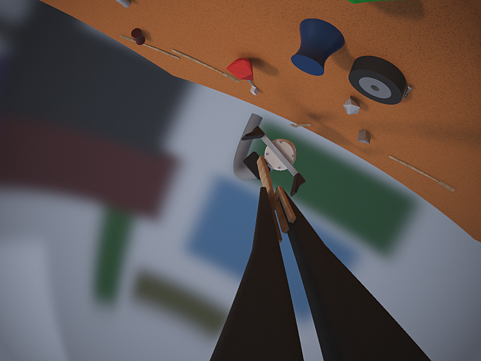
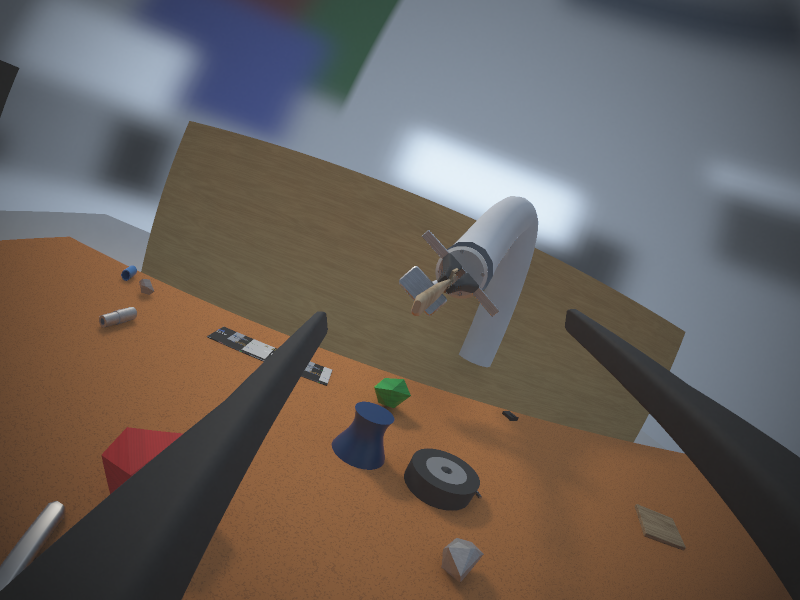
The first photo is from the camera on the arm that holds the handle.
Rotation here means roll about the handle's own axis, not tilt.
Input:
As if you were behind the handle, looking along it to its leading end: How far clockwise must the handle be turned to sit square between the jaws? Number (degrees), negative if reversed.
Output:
-27

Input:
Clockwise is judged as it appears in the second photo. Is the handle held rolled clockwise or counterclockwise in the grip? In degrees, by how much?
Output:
Counterclockwise, 27 degrees

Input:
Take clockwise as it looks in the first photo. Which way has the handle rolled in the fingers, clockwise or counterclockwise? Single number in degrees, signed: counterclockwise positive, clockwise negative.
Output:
-27

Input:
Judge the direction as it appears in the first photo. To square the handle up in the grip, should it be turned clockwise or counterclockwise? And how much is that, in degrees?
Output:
Counterclockwise, 27 degrees
